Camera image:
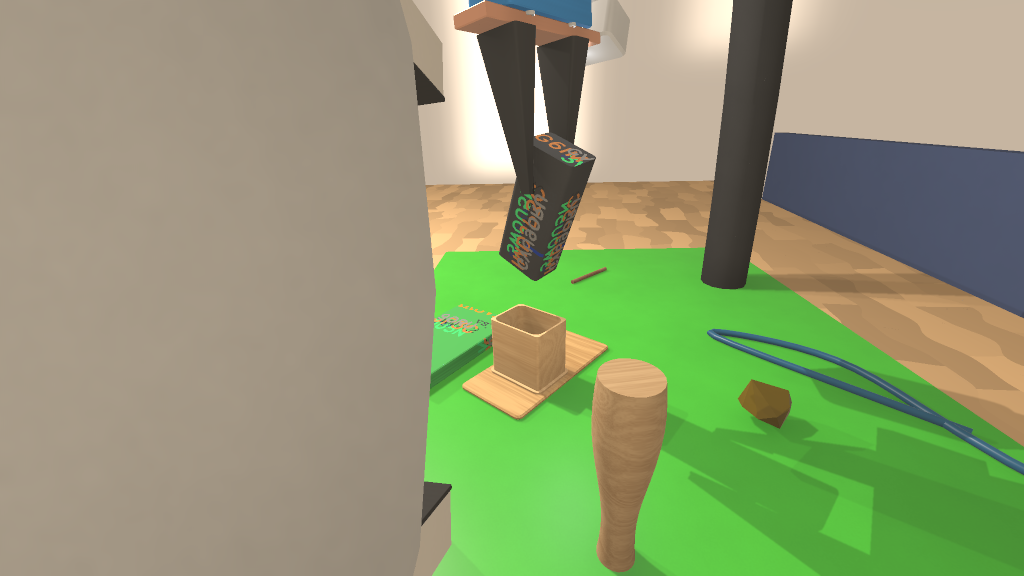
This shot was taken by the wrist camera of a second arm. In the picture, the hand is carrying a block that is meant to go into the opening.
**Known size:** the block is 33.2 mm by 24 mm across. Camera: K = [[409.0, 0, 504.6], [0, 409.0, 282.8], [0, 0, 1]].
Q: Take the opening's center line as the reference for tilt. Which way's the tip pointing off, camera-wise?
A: Away from the camera.

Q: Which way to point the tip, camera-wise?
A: Toward the camera.

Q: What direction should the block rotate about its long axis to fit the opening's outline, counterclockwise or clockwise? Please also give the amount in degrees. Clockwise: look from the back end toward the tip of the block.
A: 0.0°

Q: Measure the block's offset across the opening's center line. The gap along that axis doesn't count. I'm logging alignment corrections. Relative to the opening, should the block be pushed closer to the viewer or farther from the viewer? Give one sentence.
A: It should be pushed closer to the viewer.

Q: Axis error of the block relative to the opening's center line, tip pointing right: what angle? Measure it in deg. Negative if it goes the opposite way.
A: -13.7

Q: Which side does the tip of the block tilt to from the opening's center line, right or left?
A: Left

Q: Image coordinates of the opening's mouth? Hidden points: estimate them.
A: [528, 319]

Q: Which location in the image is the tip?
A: [527, 260]

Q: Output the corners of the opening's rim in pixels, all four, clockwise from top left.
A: [492, 318], [520, 304], [564, 319], [537, 336]

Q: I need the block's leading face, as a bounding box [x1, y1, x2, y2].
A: [496, 241, 558, 282]

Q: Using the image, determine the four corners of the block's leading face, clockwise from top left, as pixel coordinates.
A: [496, 253], [521, 241], [558, 267], [534, 282]

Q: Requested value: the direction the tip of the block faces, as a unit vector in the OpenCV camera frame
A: [-0.19, 0.72, 0.67]

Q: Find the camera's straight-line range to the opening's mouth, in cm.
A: 27.6 cm

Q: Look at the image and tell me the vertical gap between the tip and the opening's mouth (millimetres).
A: 39 mm

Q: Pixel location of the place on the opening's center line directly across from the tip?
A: [527, 263]

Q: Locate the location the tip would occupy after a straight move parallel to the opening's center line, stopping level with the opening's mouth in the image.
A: [528, 315]

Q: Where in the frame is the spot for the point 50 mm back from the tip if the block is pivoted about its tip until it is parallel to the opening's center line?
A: [526, 181]
